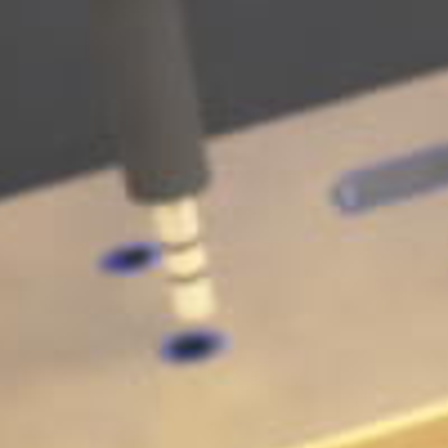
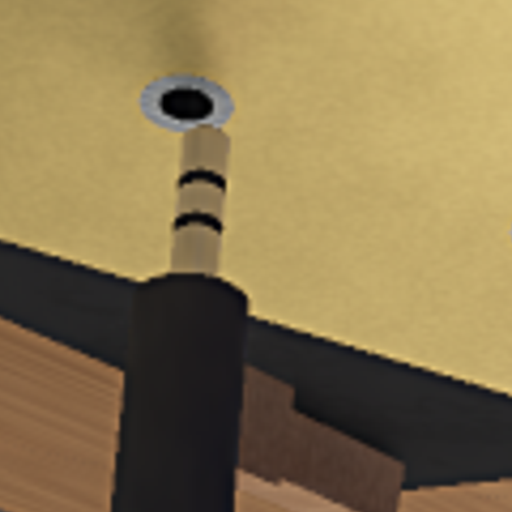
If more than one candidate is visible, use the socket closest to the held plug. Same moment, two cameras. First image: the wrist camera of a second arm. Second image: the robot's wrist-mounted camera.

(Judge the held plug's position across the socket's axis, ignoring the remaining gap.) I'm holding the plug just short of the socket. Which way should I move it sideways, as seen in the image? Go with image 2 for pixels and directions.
Left.
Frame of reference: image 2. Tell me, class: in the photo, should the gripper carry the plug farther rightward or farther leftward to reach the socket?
It should carry it farther leftward.
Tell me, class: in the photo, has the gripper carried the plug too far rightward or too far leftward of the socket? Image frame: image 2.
It has carried it too far rightward.
